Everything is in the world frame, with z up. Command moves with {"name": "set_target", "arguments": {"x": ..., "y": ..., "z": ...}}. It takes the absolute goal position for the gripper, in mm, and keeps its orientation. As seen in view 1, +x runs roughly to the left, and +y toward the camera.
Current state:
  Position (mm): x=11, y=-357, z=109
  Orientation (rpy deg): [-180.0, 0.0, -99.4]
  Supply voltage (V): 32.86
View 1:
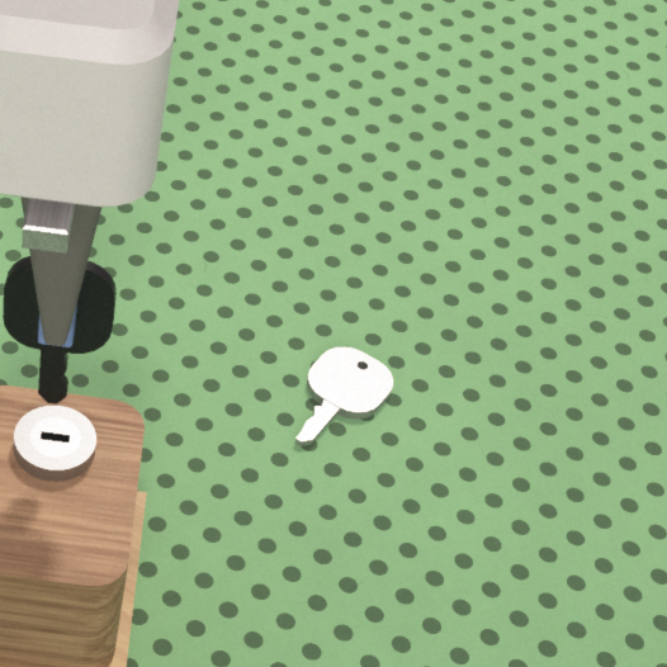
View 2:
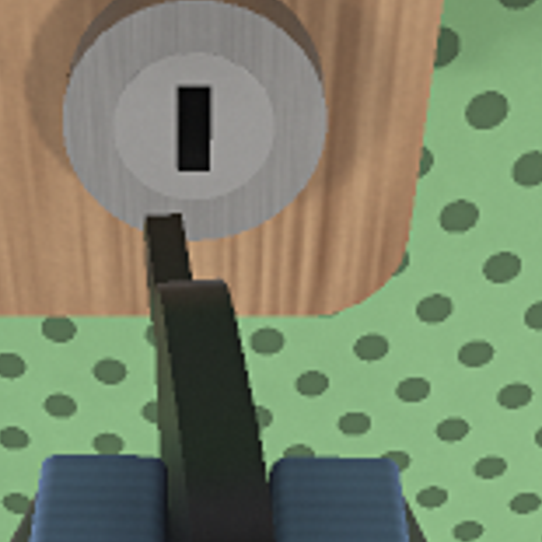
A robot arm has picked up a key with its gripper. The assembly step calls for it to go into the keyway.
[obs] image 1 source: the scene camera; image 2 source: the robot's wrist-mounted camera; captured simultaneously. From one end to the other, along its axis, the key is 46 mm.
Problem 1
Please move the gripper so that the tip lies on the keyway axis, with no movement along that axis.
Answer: {"name": "set_target", "arguments": {"x": 9, "y": -359, "z": 109}}
